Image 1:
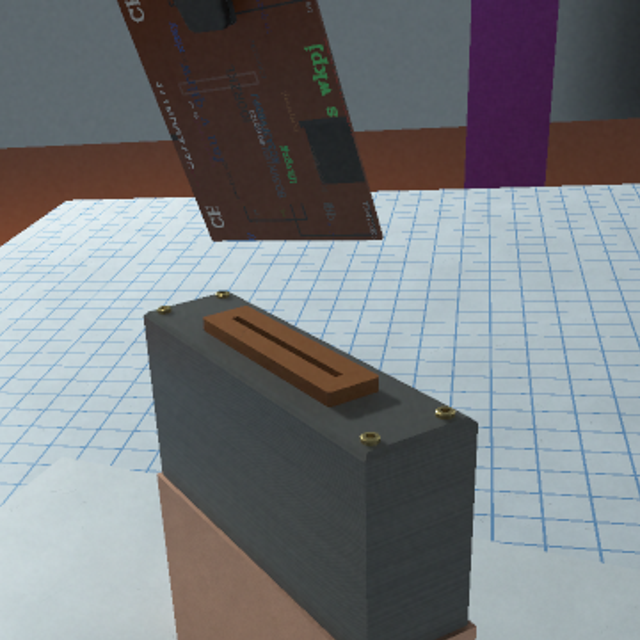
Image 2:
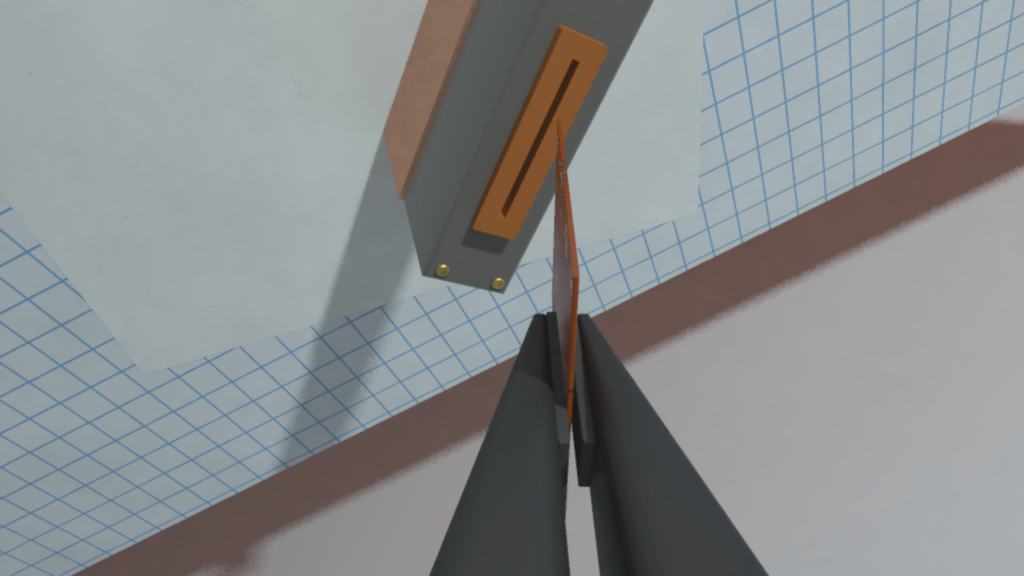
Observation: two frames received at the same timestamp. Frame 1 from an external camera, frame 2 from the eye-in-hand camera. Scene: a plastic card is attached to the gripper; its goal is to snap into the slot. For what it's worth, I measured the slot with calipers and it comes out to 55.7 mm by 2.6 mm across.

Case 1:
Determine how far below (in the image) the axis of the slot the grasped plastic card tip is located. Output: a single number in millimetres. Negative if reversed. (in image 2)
7

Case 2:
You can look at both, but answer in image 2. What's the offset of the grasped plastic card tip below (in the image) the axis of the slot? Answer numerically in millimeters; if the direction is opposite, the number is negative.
7

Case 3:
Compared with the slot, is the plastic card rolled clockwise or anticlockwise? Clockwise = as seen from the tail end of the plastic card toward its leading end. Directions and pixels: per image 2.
Anticlockwise

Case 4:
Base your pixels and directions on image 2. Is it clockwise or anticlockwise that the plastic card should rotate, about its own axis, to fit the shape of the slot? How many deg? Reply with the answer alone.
24° clockwise

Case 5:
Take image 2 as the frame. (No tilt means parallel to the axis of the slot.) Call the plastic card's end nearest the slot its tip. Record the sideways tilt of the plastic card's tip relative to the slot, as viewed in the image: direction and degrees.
Right, 16°

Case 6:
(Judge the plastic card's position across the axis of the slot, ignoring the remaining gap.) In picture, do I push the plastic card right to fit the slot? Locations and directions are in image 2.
Yes

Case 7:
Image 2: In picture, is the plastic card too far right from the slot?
No

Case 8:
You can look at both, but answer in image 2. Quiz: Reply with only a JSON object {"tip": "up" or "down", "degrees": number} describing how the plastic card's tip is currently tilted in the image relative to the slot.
{"tip": "down", "degrees": 7}
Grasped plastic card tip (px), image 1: [292, 240]
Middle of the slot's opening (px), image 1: [282, 344]
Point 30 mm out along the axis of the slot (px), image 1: [277, 241]
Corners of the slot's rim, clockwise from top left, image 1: [231, 318], [238, 316], [343, 374], [335, 377]
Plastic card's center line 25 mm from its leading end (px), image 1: [262, 153]
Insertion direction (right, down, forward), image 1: [0.10, 0.89, 0.45]
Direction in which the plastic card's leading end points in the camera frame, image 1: [0.36, 0.75, 0.55]
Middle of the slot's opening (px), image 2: [536, 144]
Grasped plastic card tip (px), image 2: [555, 213]
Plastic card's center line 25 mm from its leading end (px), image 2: [558, 253]
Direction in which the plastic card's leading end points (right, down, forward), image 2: [0.04, -0.50, 0.87]
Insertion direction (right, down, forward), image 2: [-0.25, -0.58, 0.78]
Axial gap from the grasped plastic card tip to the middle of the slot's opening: 32 mm
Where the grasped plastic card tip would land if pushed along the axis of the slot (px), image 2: [525, 165]
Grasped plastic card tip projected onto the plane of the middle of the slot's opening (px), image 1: [297, 352]

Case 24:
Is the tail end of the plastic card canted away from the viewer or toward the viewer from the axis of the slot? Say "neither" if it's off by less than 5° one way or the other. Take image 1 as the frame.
Toward

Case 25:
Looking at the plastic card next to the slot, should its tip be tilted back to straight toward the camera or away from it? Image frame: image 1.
Its tip should be tilted back toward the camera.
